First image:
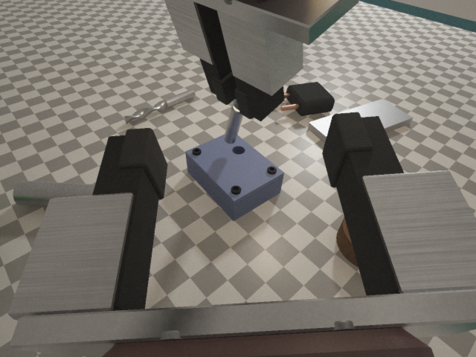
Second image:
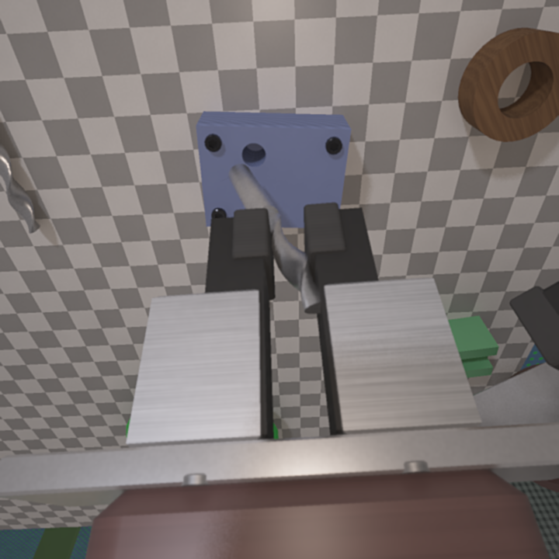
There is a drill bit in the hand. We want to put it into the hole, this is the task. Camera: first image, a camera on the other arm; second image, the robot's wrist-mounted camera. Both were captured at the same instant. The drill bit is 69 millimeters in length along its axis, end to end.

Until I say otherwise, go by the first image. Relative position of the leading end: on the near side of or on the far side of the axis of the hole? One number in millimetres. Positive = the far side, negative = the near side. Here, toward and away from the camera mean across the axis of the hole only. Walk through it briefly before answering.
The first image: leading end at (229, 139), hole at (238, 150)
The second image: leading end at (239, 173), hole at (253, 155)
Let g be the gap along the axis, d the offset away from the first image's camera, and s the offset to the right in the first image
s ≈ -6.1 mm
In the first image it looks 6.7 mm out along the axis: 0.77 g + 0.64 d + 0.01 s = 6.7
In the second image it looks -4.5 mm across the axis (right is positive): -0.85 d + 0.53 s = -4.5
Solving: g = 7.5 mm, d = 1.5 mm
Answer: 1.5
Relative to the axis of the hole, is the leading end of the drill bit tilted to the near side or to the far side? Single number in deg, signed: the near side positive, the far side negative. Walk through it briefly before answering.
Leading end at (229, 139)
20 mm back along its center line: (235, 119)
If it were straight, that would be at (230, 112)
The difference has a component of 5.2 px to the near side
At about 0.94 px/mm, that's 5.2 / 0.94 = 5.5 mm
Its back end leans asin(5.5 / 20) = 16° that way, so its leading end points to the far side
Answer: -16
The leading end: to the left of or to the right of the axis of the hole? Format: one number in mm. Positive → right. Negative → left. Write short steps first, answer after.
Leading end at (229, 139), hole at (238, 150)
Gap along the axis ≈ 7.6 mm
Pushed straight in, it lands at (229, 148)
Its miss has a component of 9.2 px left
Scale that way ≈ 1.5 px/mm
Offset = 9.2 / 1.5 = 6.1 mm
Answer: -6.1
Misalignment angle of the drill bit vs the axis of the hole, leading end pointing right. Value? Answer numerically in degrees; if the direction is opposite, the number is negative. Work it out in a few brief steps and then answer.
Leading end at (229, 139)
20 mm back along its center line: (235, 119)
If it were straight, that would be at (230, 112)
The difference has a component of 5.4 px right
At about 1.68 px/mm, that's 5.4 / 1.68 = 3.2 mm
Its back end leans asin(3.2 / 20) = 9° that way, so its leading end points left
Answer: -9
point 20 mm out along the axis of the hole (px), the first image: (239, 125)
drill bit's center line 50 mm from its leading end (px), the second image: (290, 257)
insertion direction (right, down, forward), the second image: [-0.02, -0.61, 0.79]
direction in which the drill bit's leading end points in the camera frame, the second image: [-0.34, -0.62, 0.71]
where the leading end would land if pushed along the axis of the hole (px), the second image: (240, 165)
